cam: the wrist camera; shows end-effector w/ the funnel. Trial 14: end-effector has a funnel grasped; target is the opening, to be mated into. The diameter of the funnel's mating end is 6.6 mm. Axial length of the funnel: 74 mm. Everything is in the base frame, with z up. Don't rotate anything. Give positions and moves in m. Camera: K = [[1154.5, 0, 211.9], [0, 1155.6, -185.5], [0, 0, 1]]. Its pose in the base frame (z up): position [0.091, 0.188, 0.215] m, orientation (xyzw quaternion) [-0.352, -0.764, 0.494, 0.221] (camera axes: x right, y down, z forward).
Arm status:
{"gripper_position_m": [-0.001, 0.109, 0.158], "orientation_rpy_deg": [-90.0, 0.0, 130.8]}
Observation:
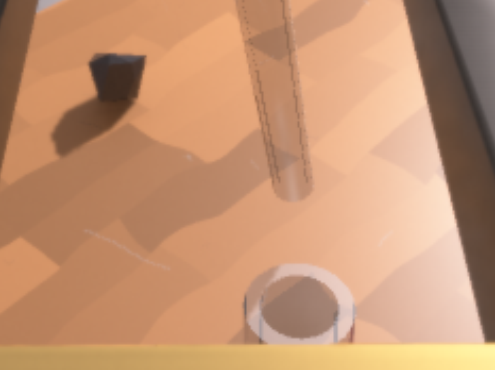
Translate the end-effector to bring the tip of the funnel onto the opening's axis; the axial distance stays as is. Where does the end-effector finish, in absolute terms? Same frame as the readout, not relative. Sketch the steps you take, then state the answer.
Now at [-0.001, 0.109, 0.158]
Move by [0.013, 0.011, 0.000]
x: -0.001 + 0.013 = 0.012
y: 0.109 + 0.011 = 0.120
z: 0.158 + 0.000 = 0.158
Final answer: [0.012, 0.120, 0.158]

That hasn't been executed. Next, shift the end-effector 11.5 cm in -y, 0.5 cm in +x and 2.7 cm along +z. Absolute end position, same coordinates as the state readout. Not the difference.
[0.004, -0.006, 0.185]
